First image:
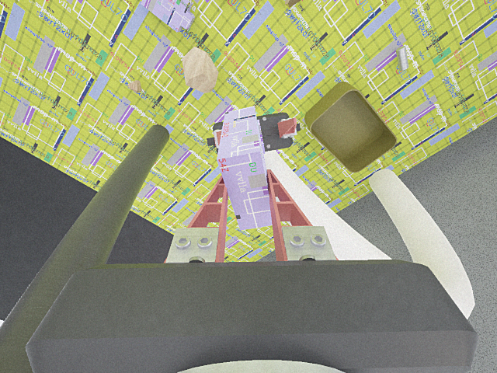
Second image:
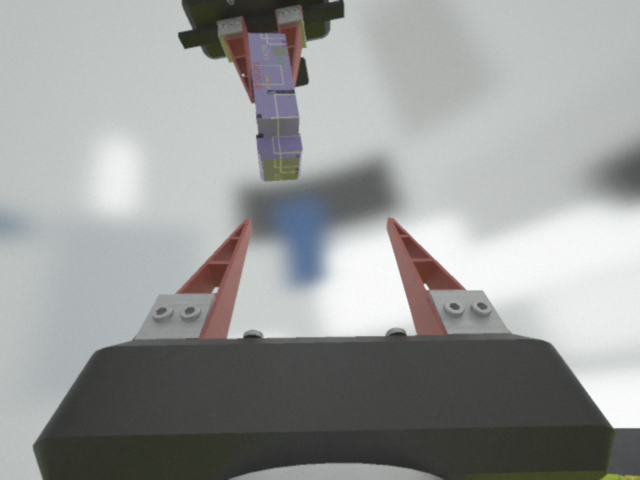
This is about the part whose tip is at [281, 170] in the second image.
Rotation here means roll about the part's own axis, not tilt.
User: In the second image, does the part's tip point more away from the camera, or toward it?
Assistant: Toward

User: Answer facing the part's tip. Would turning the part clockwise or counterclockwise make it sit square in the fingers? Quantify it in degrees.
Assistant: Counterclockwise, 12°
